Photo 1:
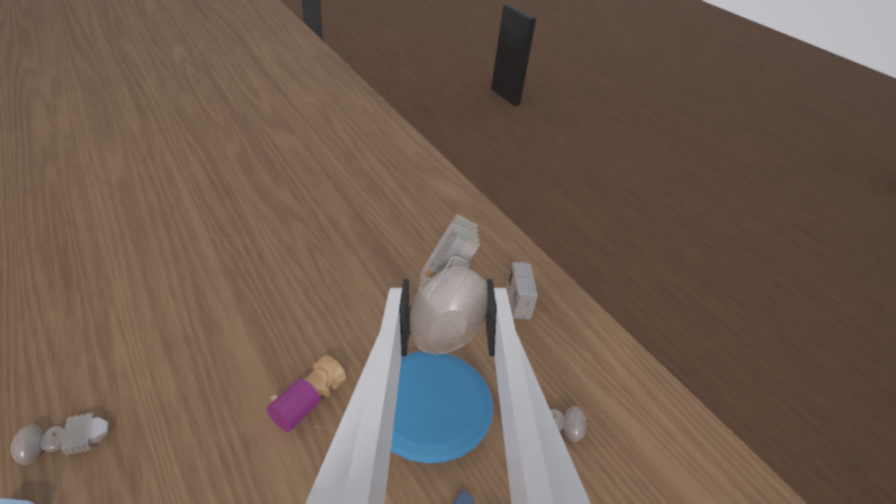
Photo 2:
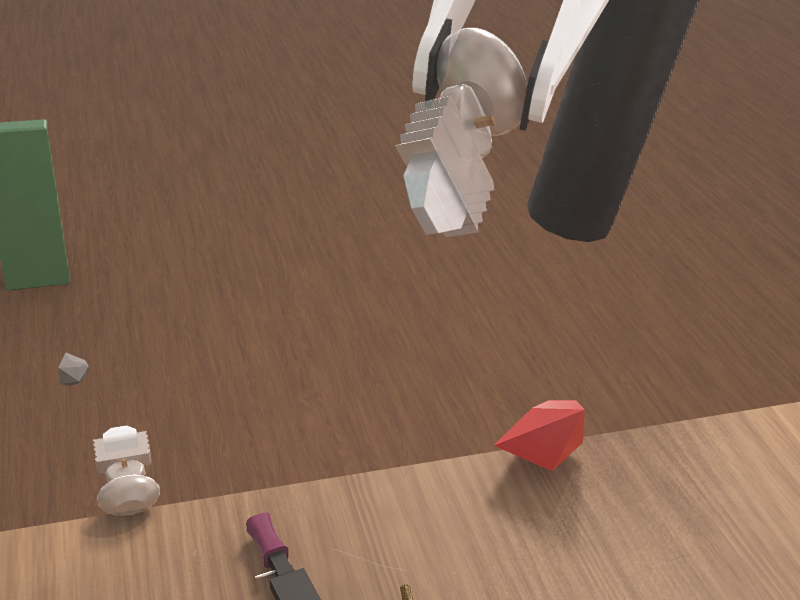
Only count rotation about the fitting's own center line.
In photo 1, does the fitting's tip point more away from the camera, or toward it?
away
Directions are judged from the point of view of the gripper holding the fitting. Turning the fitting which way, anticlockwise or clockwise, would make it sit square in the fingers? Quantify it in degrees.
anticlockwise, 30°
